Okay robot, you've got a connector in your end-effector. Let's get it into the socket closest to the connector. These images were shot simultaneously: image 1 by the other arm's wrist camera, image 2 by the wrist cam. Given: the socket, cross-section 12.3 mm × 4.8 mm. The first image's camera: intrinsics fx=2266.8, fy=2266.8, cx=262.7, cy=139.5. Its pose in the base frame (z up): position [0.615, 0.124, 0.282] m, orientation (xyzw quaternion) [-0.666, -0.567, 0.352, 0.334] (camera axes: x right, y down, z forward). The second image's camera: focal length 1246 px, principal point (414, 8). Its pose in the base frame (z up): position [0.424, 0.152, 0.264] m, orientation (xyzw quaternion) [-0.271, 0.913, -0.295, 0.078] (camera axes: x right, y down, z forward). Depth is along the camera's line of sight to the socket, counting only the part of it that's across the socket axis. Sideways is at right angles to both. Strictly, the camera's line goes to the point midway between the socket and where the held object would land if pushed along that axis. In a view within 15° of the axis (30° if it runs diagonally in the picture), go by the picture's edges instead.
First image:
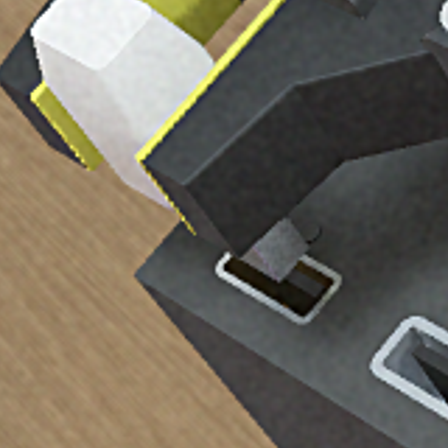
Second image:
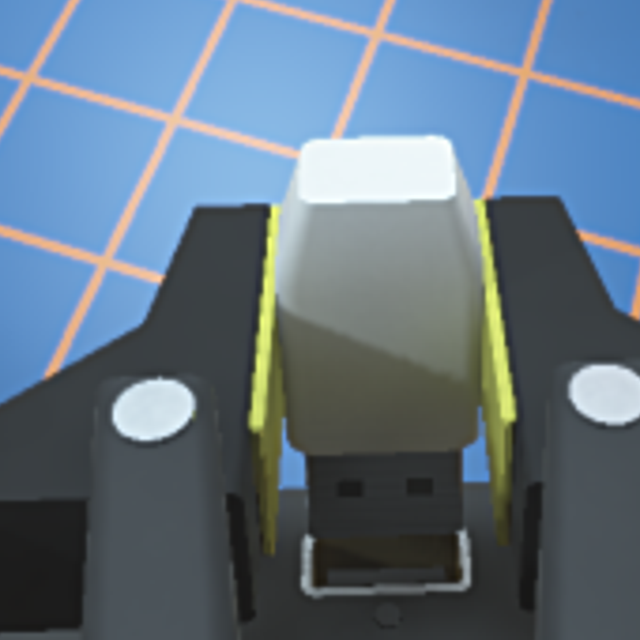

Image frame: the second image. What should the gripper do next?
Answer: It's lined up and straight, so push it straight in.
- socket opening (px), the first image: (277, 274)
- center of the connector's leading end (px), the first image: (254, 241)
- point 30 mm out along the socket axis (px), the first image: (138, 89)
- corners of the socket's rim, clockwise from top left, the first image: (251, 232), (336, 281), (304, 319), (220, 268)
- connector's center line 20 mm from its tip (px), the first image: (162, 117)
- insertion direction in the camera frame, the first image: [0.41, 0.58, 0.70]
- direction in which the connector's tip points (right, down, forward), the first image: [0.40, 0.58, 0.71]
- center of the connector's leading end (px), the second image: (385, 514)
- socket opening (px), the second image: (386, 560)
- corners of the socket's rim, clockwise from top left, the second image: (312, 537), (459, 532), (463, 583), (310, 589)
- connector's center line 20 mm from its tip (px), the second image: (380, 324)
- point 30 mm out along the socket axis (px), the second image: (381, 276)
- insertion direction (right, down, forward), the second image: [0.00, 0.88, 0.48]
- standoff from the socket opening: 5.7 mm
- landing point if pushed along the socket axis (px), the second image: (386, 561)
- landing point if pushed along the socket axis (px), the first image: (278, 273)
